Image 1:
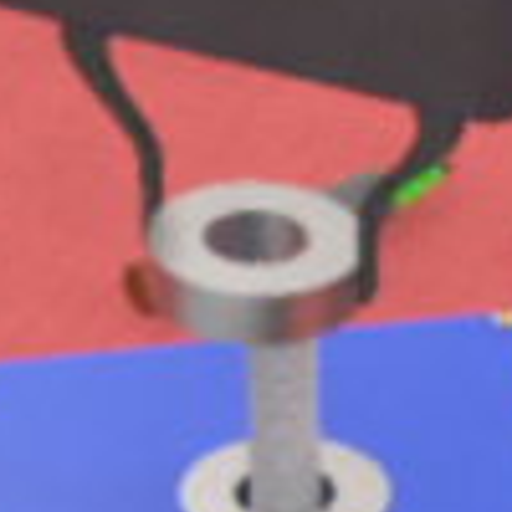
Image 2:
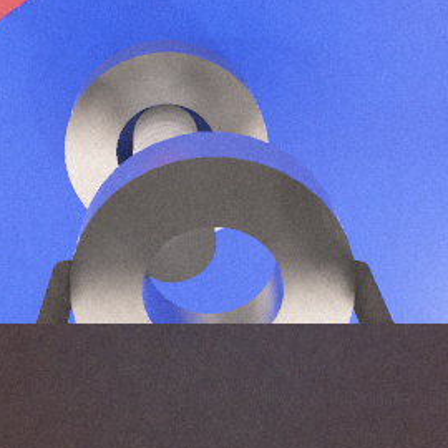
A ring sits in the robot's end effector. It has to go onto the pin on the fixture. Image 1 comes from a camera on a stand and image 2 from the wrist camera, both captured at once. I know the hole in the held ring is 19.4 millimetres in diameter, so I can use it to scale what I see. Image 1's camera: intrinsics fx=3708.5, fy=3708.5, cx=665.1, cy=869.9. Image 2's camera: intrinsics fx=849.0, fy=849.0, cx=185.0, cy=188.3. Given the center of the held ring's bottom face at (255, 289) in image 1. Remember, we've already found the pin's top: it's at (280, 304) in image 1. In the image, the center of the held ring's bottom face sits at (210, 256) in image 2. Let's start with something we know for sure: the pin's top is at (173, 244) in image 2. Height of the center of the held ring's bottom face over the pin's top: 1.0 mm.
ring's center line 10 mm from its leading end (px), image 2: (212, 288)
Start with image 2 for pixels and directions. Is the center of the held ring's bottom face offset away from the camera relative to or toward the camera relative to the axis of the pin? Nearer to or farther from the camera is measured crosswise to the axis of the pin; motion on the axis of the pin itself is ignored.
away
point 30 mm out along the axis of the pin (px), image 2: (180, 357)
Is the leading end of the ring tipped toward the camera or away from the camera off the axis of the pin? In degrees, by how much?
away, 1 degree
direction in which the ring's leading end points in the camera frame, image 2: [0.00, -0.37, 0.93]
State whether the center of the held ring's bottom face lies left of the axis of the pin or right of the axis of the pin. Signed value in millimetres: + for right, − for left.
5
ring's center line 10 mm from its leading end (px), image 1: (256, 241)
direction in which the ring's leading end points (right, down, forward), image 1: [-0.08, 0.76, 0.64]
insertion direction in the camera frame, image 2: [-0.04, -0.38, 0.92]
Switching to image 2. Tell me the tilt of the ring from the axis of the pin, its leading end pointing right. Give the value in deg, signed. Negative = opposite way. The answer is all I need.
2
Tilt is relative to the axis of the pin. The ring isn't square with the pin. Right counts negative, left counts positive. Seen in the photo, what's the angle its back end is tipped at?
2°
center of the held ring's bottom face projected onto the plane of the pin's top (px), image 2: (210, 253)
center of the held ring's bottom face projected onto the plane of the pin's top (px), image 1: (255, 294)
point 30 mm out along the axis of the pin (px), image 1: (276, 155)
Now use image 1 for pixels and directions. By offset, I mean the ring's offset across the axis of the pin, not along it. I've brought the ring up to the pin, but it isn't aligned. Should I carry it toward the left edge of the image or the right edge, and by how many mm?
The right edge, 4 mm
